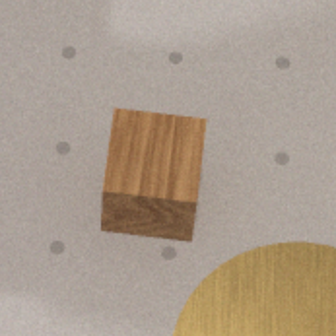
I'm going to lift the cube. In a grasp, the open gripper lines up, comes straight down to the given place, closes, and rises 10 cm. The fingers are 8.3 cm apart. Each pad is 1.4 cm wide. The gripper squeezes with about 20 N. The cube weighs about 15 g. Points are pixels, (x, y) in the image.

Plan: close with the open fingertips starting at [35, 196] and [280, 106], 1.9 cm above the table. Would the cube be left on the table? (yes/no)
no
